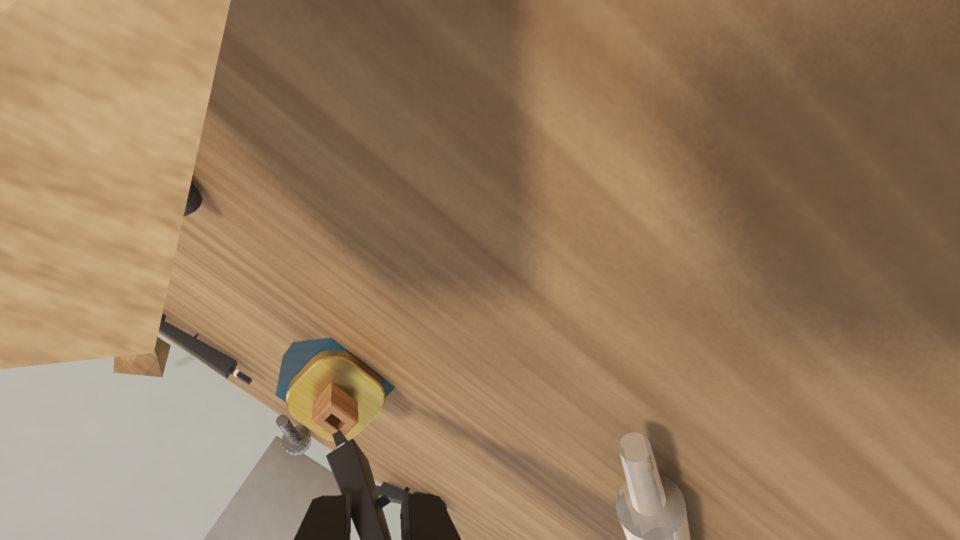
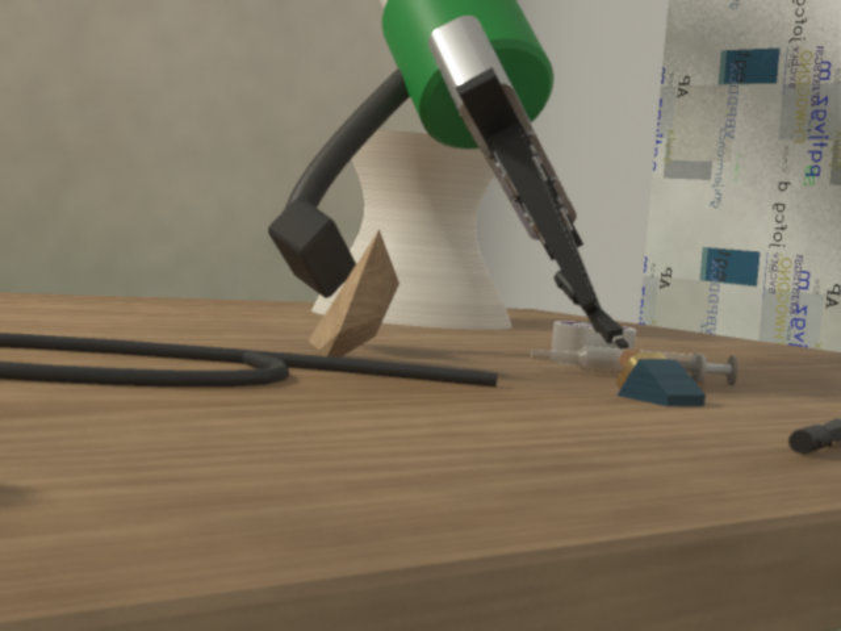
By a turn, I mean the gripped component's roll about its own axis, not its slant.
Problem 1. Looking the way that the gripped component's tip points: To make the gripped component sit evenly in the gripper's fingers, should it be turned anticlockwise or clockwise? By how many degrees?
32 degrees clockwise
